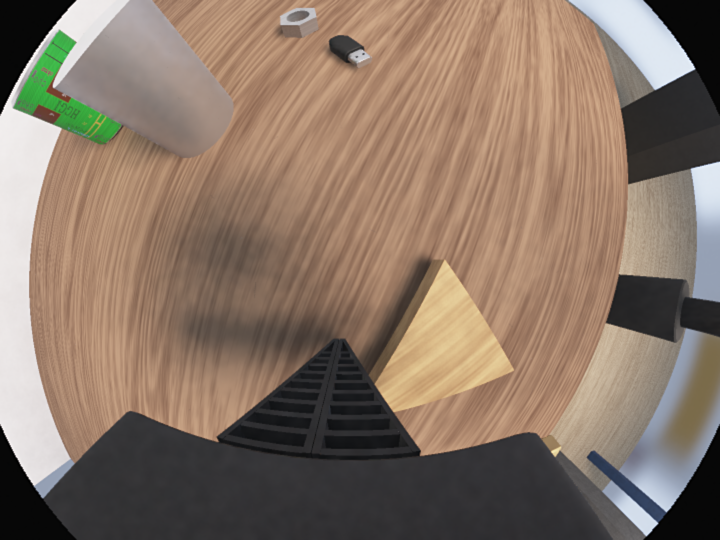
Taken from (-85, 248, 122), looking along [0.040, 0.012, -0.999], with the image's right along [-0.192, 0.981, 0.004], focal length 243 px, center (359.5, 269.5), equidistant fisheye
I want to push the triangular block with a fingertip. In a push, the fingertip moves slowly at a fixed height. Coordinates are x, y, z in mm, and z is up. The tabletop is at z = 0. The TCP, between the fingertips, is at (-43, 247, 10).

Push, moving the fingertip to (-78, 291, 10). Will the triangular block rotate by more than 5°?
Yes
